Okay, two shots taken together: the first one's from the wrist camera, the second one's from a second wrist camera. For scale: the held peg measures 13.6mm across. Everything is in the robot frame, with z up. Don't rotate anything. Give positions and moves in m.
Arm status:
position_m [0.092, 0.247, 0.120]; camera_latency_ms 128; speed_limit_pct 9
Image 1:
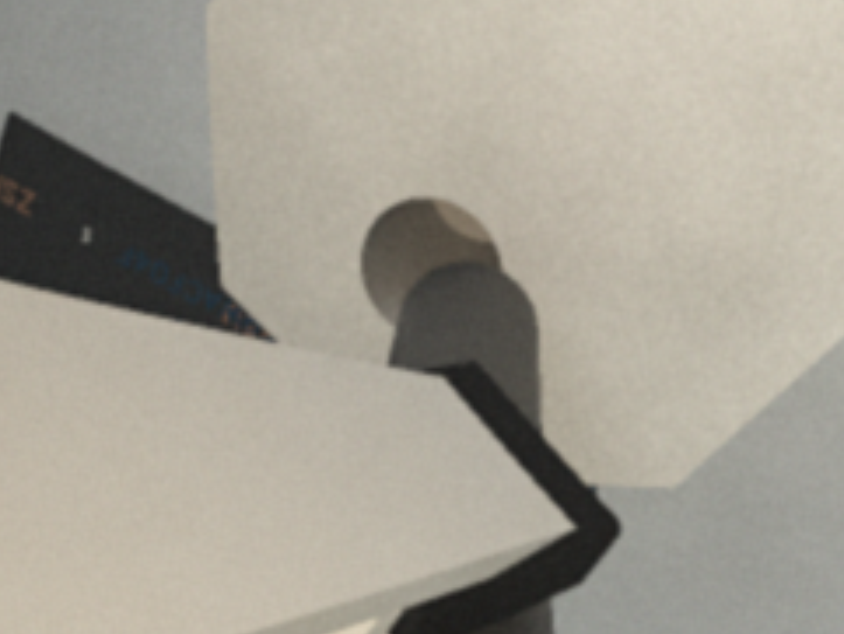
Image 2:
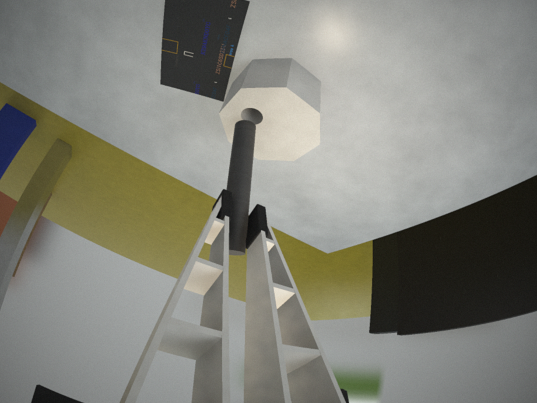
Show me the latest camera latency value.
128 ms
